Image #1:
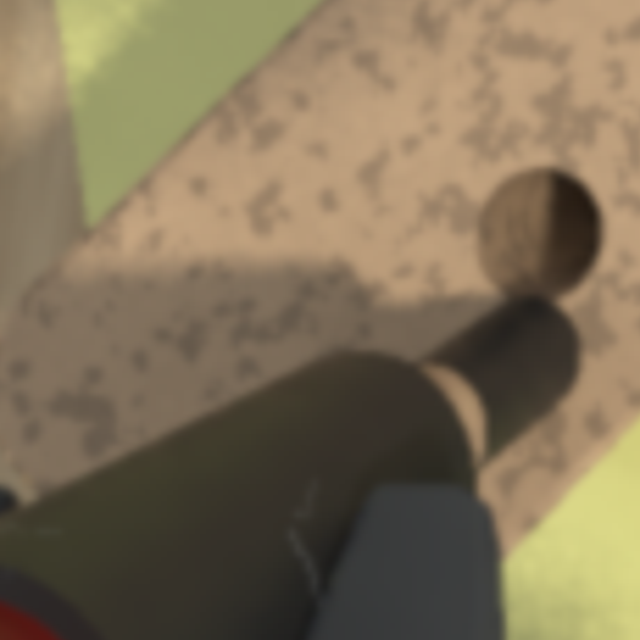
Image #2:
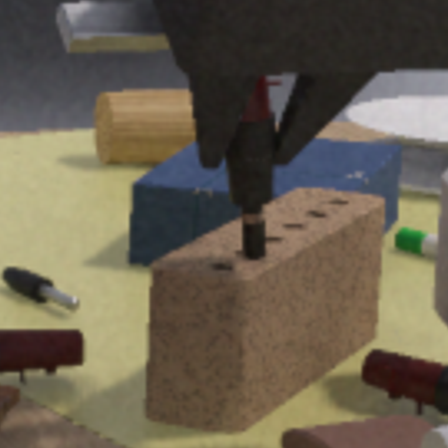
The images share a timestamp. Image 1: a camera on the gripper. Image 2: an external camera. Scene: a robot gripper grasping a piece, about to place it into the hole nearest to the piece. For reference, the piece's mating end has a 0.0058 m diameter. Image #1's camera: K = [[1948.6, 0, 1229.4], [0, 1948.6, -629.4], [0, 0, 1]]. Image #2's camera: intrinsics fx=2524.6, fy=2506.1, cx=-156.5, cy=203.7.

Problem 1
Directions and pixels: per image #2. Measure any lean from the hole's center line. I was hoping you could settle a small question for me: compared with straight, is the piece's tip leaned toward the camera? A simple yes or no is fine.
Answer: No
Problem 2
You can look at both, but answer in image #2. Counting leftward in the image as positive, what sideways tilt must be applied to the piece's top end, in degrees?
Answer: -5.8°
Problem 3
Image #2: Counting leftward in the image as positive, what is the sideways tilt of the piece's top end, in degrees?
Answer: 5.8°
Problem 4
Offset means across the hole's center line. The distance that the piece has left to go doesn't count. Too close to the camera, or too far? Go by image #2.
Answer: Too close.
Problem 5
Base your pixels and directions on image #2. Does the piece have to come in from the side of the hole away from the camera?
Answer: No
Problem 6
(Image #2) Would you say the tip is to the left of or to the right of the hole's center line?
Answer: right
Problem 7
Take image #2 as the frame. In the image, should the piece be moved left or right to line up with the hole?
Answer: Left
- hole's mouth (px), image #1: (539, 235)
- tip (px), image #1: (530, 353)
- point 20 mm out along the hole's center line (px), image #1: (370, 357)
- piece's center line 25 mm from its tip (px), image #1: (209, 596)
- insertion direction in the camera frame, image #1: [0.00, 0.18, 0.98]
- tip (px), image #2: (255, 256)
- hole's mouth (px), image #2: (246, 253)
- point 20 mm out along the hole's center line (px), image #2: (250, 177)
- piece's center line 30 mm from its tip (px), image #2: (248, 144)
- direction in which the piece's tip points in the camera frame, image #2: [0.10, 0.95, 0.31]
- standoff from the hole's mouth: 0.6 mm
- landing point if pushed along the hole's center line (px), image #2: (254, 258)
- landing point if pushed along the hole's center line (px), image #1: (534, 349)
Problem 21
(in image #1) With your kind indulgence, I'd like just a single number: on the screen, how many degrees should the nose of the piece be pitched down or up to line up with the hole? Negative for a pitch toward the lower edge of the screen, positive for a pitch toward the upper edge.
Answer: -3.2°
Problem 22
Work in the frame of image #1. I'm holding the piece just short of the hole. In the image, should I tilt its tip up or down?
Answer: Down
